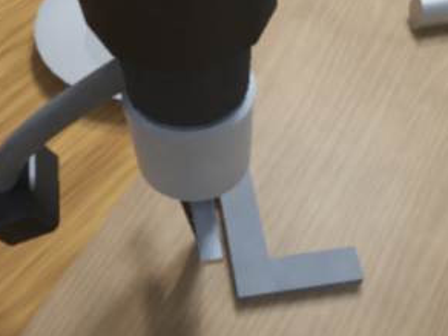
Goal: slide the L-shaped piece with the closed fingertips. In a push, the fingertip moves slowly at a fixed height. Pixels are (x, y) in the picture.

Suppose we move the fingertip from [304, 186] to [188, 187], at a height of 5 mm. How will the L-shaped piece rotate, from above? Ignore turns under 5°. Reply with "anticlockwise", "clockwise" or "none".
anticlockwise
